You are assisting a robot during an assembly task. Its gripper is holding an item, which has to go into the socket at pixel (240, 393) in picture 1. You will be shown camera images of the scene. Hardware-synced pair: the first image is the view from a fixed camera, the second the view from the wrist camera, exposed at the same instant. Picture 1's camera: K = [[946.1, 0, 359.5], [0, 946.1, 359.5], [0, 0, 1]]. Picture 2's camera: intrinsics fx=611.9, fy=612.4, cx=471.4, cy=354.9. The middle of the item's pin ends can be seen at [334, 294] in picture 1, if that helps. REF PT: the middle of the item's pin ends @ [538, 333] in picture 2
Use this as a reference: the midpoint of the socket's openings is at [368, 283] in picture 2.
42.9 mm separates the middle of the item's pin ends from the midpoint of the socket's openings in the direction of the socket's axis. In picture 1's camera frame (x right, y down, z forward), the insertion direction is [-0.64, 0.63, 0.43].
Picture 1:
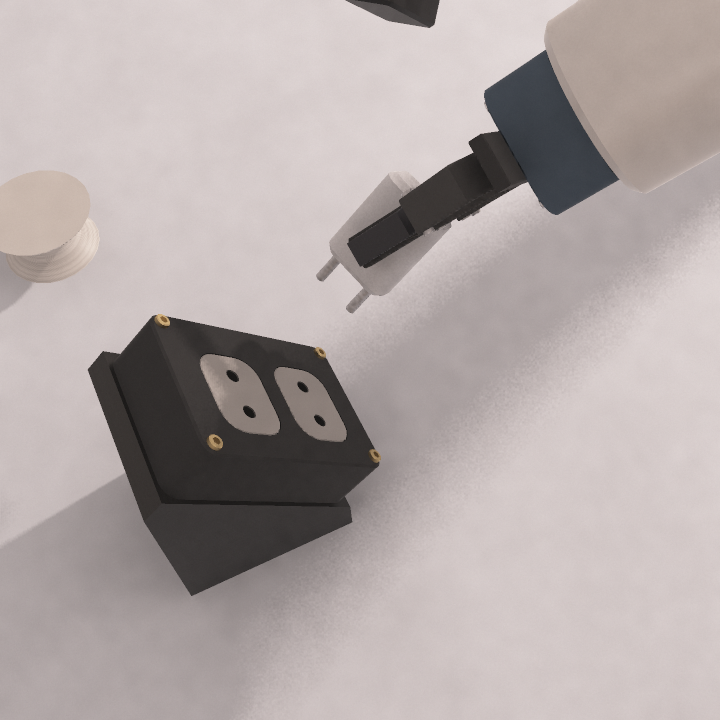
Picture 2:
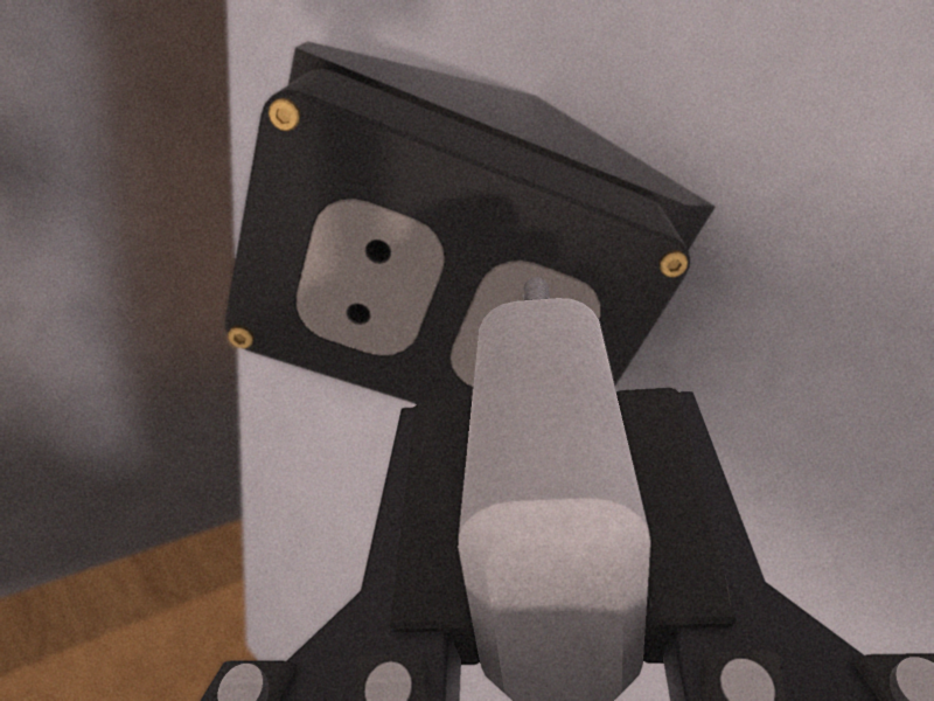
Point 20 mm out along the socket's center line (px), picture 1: [270, 363]
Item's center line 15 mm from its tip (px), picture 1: [355, 270]
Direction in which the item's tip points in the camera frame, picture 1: [-0.62, 0.64, 0.45]
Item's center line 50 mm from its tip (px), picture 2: [553, 555]
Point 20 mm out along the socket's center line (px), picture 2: [352, 323]
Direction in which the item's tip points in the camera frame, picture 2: [0.06, -0.54, 0.84]
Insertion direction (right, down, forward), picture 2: [0.03, -0.55, 0.83]
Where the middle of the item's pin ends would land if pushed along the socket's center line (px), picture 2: [528, 241]
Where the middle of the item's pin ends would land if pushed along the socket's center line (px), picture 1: [274, 357]
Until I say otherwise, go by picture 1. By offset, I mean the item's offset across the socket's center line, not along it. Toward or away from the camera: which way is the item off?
Away from the camera
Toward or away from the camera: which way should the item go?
Toward the camera
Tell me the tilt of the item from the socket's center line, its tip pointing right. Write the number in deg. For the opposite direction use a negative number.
1
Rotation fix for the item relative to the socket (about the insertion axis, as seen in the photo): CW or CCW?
CW
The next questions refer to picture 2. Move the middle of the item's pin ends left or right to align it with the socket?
Left
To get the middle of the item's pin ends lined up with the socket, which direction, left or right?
Left
